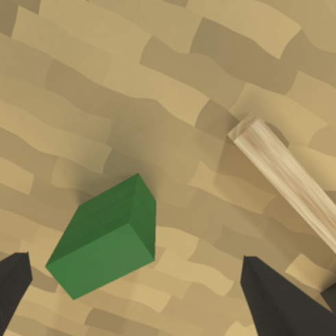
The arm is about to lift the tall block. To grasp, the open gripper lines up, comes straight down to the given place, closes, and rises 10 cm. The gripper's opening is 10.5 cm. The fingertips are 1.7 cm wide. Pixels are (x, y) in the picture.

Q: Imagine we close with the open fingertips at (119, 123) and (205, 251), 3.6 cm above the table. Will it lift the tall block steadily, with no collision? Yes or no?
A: No
